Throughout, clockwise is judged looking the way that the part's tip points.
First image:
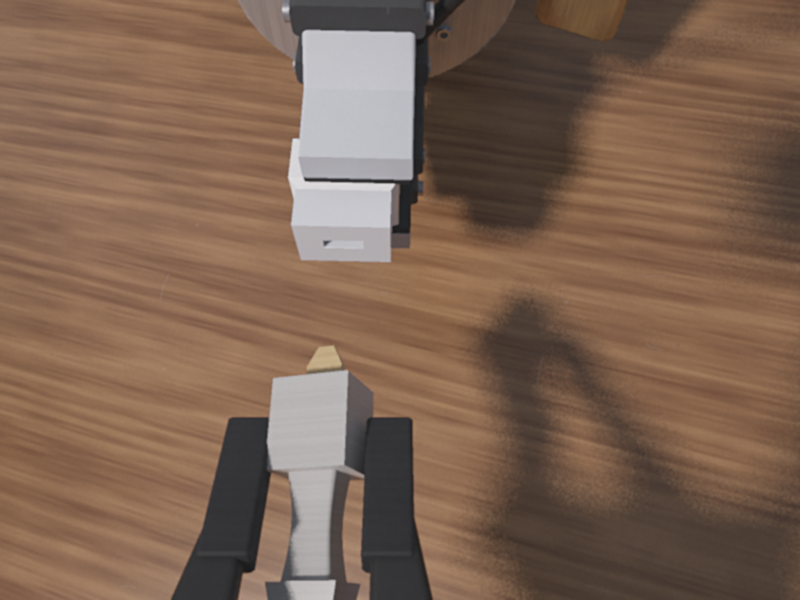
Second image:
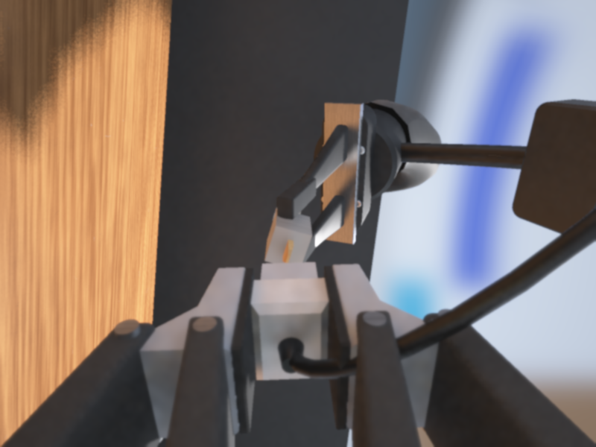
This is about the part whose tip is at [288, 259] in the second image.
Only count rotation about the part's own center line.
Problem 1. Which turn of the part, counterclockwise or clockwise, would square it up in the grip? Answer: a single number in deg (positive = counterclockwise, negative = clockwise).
-18
